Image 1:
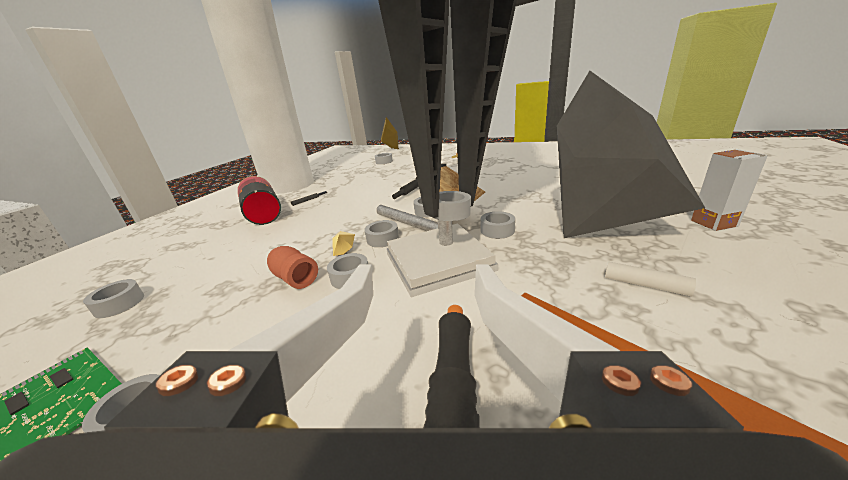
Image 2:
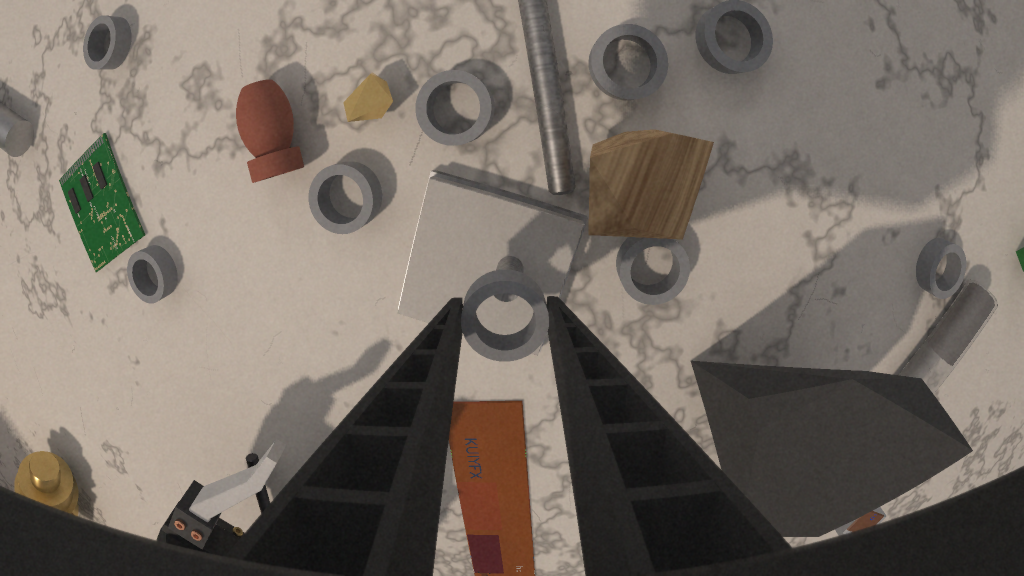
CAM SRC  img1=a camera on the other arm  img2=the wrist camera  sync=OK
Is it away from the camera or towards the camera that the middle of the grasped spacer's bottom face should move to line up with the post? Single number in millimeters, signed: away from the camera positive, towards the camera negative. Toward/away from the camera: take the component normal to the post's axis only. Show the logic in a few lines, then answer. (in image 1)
Image 1: leading end at [449, 213], post at [444, 215]
Image 2: leading end at [504, 308], post at [505, 288]
Let g be the gap along the axis, d the offset away from image 1's camera, and s the offset to the right in image 1
s ≈ 3.4 mm
In image 1 it looks 0.9 mm out along the axis: 0.91 g + 0.41 d = 0.9
In image 2 it looks 6.1 mm out along the axis: 0.35 g - 0.84 d + 0.42 s = 6.1
Solving: g = 2.9 mm, d = -4.3 mm
Final answer: +4.3
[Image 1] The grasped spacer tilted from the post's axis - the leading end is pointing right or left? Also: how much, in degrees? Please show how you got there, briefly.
Leading end at [449, 213]
10 mm back along its center line: [449, 198]
If it were straight, that would be at [448, 198]
The difference has a component of 1.1 px right
At about 1.68 px/mm, that's 1.1 / 1.68 = 0.7 mm
Its tail end leans asin(0.7 / 10) = 4° that way, so its leading end points left
Final answer: left, 4 degrees
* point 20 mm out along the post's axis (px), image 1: [442, 185]
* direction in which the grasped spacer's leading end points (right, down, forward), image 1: [0.03, 0.91, 0.41]
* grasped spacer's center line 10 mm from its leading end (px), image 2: [504, 321]
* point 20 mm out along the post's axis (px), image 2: [500, 313]
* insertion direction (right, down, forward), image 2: [0.07, -0.34, 0.94]
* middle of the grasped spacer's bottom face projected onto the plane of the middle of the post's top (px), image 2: [505, 304]
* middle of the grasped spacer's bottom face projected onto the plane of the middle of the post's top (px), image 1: [450, 218]
